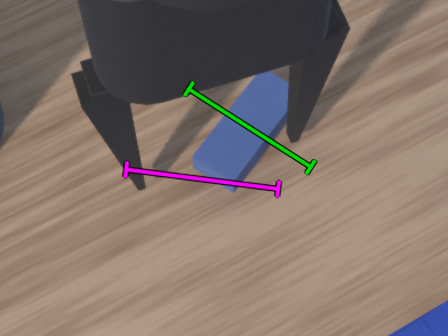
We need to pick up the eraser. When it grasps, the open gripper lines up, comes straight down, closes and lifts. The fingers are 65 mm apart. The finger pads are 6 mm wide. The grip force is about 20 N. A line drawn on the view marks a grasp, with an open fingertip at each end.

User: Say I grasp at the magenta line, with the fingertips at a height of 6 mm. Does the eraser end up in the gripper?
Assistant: No.
